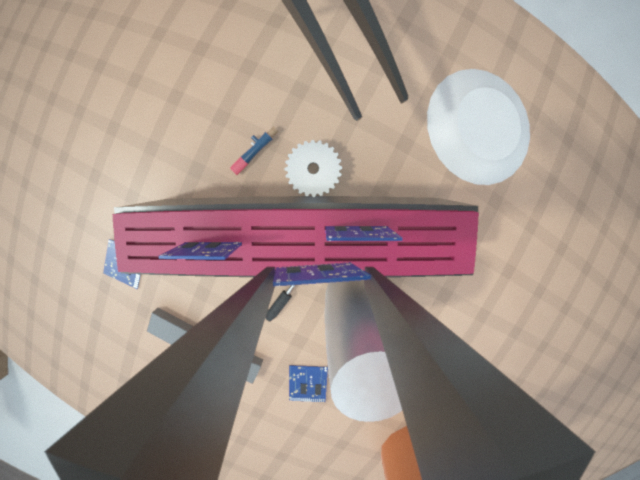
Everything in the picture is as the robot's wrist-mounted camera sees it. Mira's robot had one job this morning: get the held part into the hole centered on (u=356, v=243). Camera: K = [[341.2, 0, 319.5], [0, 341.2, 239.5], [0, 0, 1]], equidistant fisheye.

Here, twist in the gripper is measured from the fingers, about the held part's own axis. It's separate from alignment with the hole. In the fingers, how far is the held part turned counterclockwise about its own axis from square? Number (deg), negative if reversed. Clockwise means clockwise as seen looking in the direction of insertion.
3
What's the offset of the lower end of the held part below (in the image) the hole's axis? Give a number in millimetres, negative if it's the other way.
4.8
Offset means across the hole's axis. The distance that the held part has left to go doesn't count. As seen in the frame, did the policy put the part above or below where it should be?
Below
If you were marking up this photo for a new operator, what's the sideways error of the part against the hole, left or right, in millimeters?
Left, 24.1 mm
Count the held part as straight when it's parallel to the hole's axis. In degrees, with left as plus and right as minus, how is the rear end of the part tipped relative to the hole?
-6°
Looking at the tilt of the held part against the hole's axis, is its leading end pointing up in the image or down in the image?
down
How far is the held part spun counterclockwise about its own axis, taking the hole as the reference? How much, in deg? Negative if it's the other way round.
3
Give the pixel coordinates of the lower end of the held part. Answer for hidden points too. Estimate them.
(313, 266)
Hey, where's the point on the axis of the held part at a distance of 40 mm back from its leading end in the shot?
(322, 280)
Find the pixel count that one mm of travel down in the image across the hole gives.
1.7
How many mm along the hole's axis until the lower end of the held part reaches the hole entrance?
Can't tell exactly when looking along the axis: probably 27 to 48 mm. A side view would help.
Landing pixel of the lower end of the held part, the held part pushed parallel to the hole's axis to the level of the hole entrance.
(314, 252)
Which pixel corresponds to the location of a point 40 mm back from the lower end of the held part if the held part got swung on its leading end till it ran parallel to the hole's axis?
(311, 293)
